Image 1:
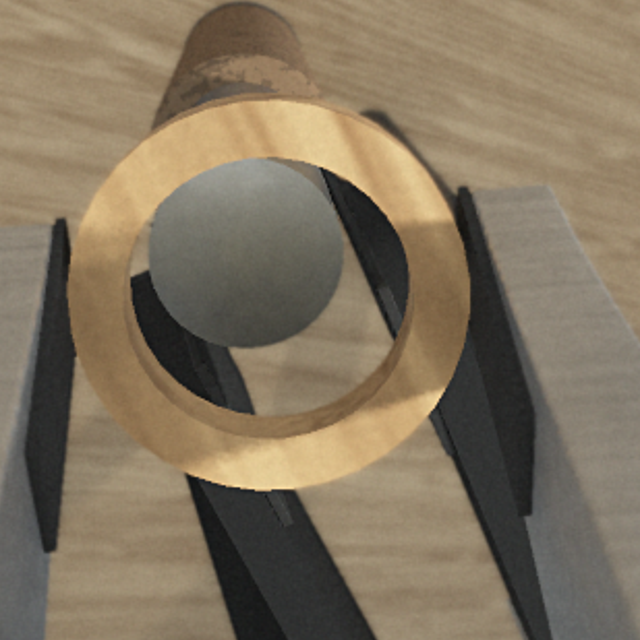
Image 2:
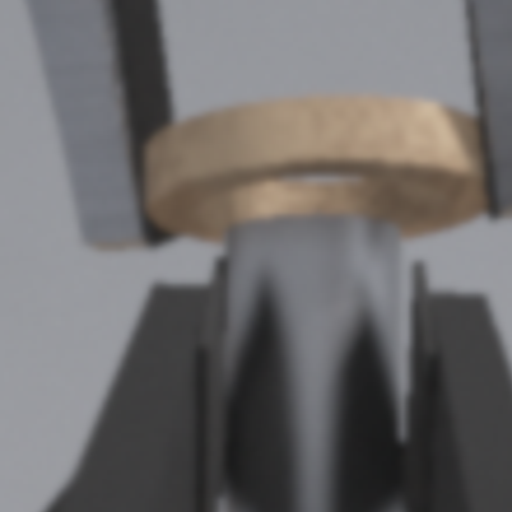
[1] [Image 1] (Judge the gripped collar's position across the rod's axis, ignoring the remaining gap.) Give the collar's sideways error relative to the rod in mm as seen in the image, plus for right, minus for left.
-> +1.7 mm
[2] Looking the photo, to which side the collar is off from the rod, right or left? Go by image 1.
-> Right
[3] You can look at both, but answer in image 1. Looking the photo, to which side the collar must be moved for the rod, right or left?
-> Left
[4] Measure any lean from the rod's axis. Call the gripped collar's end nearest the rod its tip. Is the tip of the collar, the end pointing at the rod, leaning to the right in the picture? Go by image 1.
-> Yes
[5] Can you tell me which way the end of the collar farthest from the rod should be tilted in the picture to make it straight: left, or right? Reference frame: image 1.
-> Right
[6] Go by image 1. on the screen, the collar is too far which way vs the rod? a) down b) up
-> a
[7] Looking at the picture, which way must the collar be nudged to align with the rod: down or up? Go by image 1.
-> Up
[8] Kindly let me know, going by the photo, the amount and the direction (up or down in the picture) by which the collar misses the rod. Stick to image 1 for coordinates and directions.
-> Down, 1.9 mm
